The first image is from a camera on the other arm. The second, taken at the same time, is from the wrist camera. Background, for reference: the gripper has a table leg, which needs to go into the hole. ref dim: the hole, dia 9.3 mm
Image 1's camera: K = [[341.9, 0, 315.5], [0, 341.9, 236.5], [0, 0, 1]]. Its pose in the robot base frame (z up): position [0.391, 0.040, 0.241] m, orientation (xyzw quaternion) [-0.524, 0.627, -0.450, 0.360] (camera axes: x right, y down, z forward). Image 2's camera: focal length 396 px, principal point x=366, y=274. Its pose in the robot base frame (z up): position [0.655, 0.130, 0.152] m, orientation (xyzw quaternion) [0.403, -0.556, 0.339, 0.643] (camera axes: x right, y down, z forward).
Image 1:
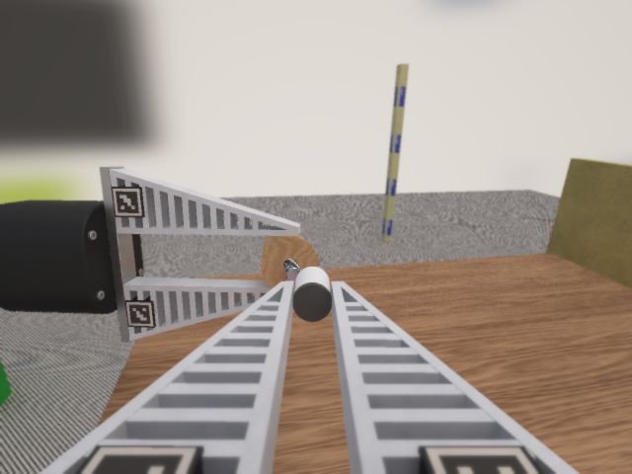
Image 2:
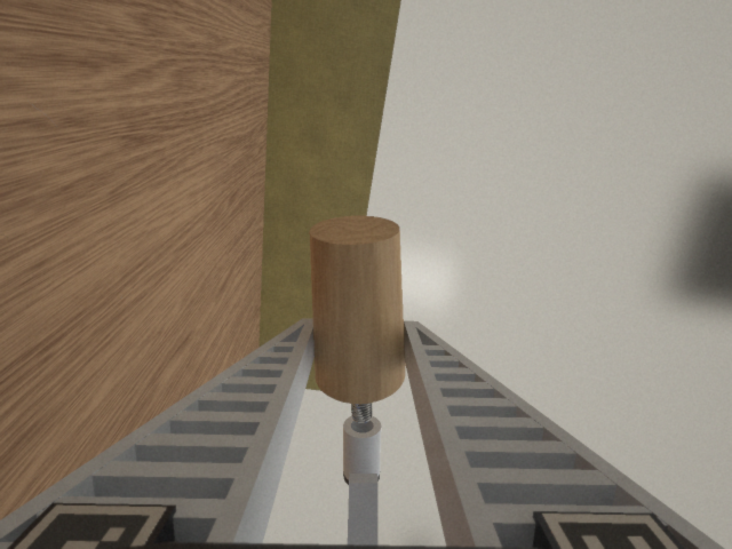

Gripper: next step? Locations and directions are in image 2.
Swing the table leg's rear end 2 degrees right and 9 degrees away from the camera, pivoting on its tip. Shift the table leg 8.9 mm away from the camera. Then push it straight in.

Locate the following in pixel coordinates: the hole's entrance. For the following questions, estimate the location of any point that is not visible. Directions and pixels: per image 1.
x=312, y=282

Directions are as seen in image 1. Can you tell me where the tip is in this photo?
x=294, y=275

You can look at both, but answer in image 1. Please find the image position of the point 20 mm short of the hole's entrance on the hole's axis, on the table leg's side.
x=312, y=269

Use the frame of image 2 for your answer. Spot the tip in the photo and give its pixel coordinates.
x=362, y=415

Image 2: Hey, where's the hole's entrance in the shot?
x=362, y=425

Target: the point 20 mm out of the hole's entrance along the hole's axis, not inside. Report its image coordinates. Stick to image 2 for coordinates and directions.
x=362, y=381

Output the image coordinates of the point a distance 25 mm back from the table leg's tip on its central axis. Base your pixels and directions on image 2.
x=359, y=361

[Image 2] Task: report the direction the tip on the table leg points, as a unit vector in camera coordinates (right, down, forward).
[0.02, 0.91, 0.42]

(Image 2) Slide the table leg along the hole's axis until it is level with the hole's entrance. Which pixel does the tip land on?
x=361, y=440

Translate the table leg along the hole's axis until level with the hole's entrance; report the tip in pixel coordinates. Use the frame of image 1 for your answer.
x=293, y=282
